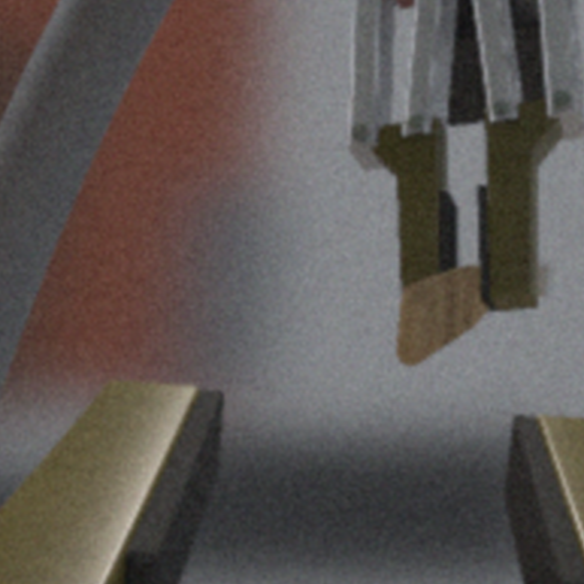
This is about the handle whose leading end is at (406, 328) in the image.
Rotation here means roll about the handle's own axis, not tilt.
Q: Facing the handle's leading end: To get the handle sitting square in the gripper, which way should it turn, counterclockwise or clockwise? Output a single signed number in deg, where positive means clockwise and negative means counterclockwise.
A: -13

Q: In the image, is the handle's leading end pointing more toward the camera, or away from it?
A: Toward
